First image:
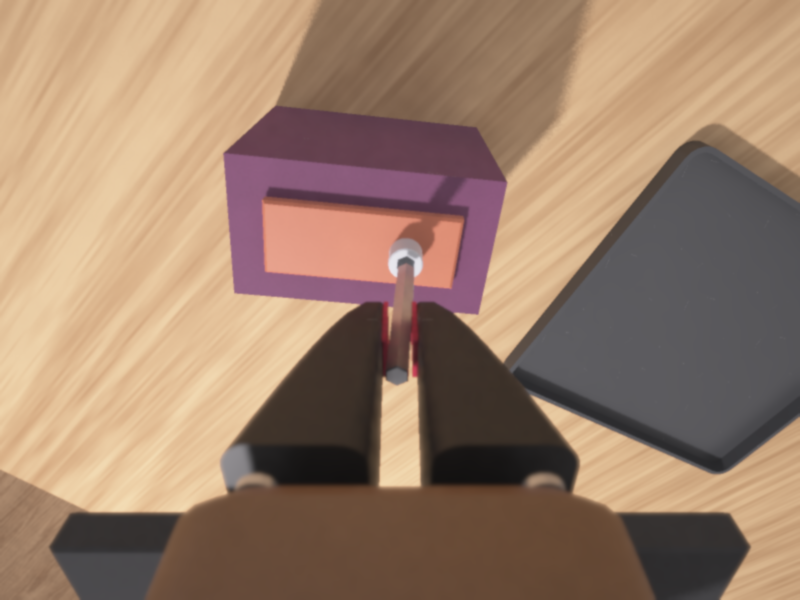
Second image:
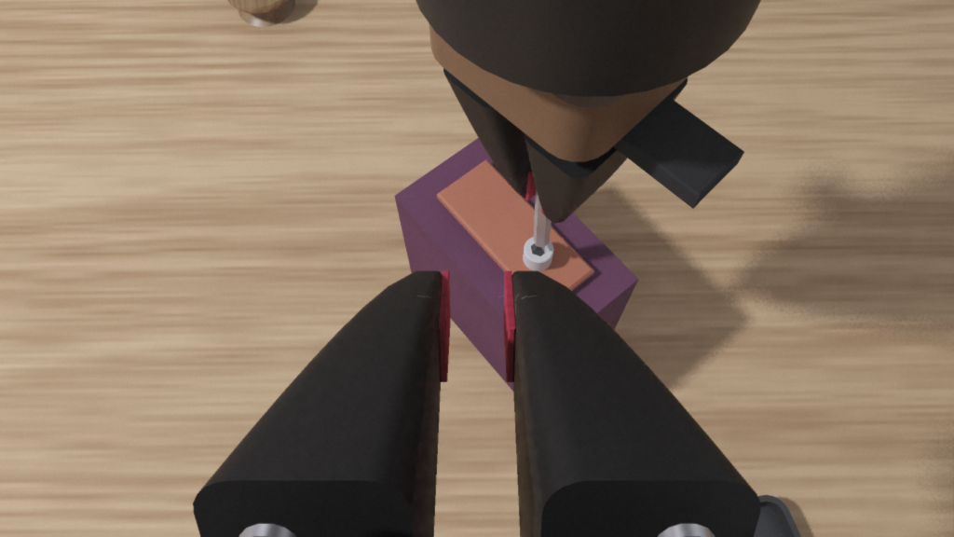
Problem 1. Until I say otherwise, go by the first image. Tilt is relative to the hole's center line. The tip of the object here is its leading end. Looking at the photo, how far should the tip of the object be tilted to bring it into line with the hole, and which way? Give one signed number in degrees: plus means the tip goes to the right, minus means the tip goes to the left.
-3°

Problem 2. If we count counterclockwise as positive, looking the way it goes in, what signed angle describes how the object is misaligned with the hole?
6°

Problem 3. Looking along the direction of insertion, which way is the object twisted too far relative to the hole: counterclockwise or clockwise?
counterclockwise
